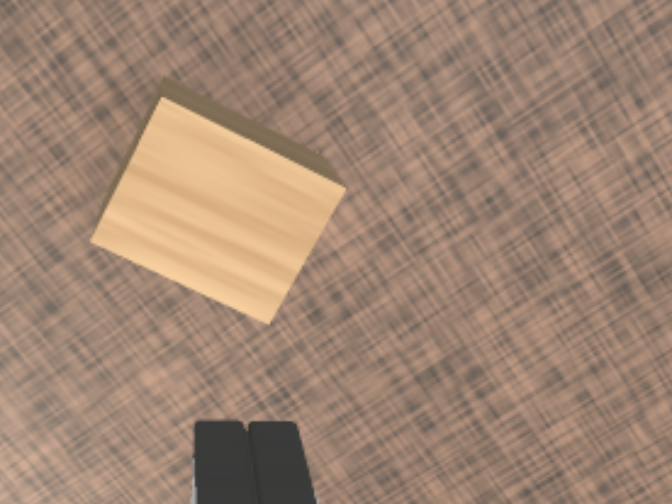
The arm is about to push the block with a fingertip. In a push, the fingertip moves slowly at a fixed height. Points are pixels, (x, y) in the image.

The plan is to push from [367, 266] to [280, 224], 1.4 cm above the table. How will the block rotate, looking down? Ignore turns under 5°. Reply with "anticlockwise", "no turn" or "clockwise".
no turn

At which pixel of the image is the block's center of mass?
[214, 195]

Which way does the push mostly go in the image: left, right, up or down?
left
